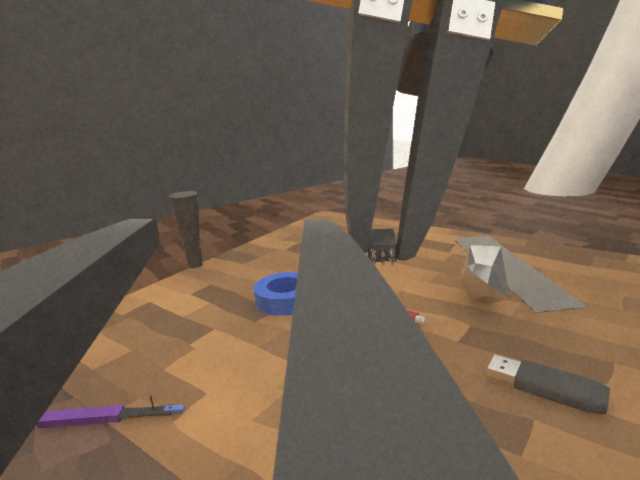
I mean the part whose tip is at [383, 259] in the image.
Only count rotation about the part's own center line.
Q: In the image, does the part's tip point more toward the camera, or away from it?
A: Toward
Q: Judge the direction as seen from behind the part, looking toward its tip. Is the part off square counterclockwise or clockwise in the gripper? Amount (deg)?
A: Clockwise, 14 degrees
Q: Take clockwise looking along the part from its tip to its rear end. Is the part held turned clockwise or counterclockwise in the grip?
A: Counterclockwise
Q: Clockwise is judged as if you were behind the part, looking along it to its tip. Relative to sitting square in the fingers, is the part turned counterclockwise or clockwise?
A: Clockwise
